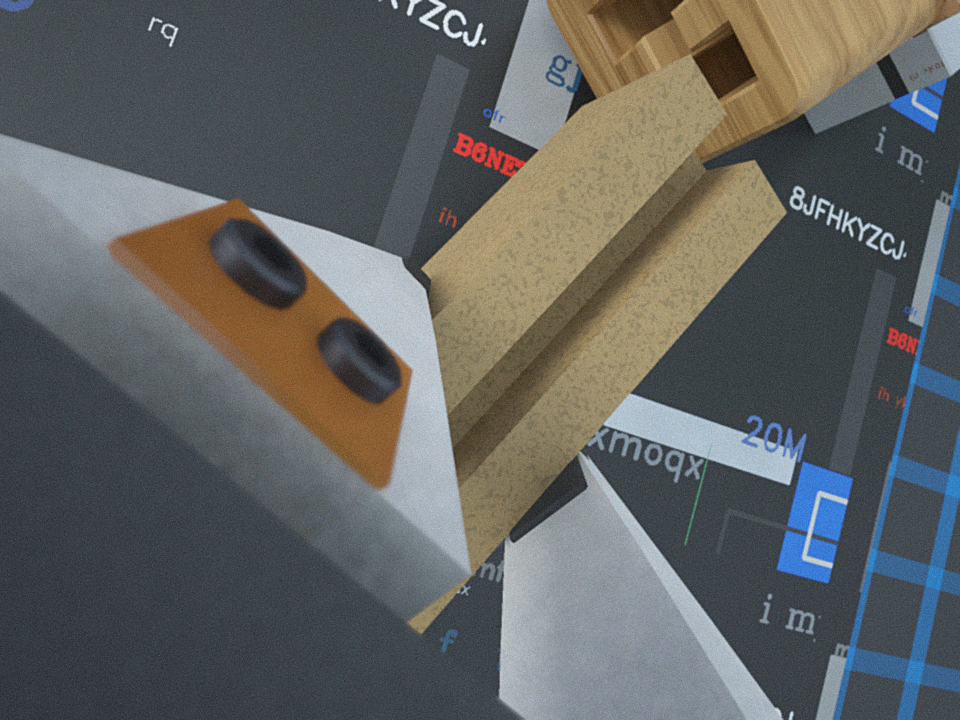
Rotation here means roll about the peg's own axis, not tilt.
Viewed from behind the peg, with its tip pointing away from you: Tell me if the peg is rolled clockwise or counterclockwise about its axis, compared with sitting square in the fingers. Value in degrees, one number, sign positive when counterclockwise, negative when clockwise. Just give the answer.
-4
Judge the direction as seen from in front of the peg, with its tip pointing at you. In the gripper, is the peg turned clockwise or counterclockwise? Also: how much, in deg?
counterclockwise, 4 degrees
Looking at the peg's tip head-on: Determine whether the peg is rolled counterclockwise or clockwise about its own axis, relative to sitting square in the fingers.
counterclockwise
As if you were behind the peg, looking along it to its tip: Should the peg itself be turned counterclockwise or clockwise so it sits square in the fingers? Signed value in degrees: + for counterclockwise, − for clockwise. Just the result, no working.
4
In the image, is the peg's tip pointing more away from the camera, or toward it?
away
